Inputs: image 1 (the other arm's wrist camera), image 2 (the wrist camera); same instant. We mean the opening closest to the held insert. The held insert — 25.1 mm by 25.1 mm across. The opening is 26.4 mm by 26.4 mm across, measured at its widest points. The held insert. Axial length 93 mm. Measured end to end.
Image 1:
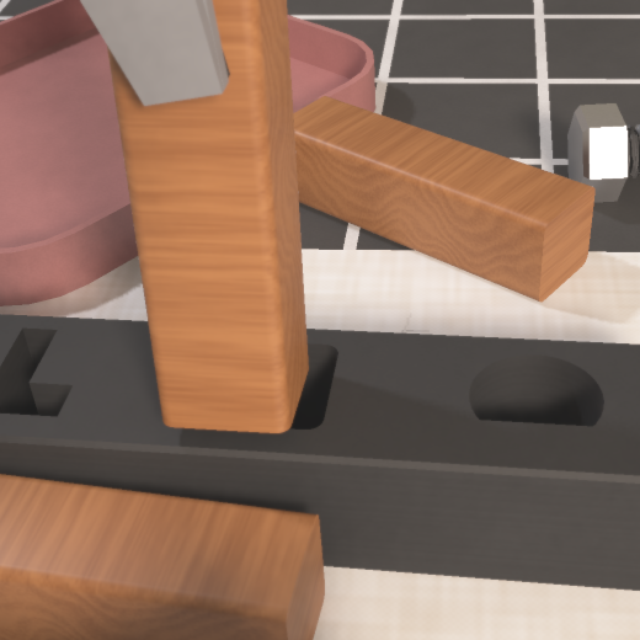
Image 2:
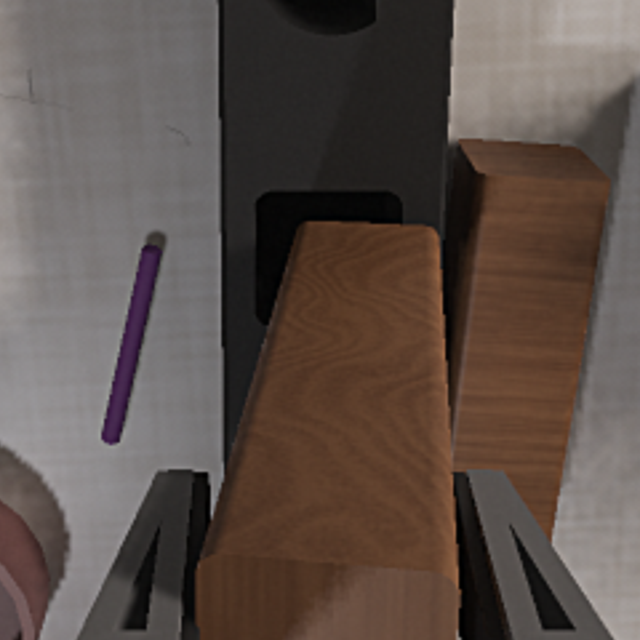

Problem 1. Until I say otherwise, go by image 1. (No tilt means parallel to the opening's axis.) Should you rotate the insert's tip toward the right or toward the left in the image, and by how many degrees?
Toward the right, 2°
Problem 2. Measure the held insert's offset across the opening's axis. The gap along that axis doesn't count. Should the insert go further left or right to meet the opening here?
right
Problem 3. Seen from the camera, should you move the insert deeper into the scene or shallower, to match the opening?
Deeper
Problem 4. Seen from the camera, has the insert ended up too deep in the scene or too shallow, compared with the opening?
Too shallow
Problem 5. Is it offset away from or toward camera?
Toward
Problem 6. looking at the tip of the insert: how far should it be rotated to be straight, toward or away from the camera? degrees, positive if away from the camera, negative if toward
+7°
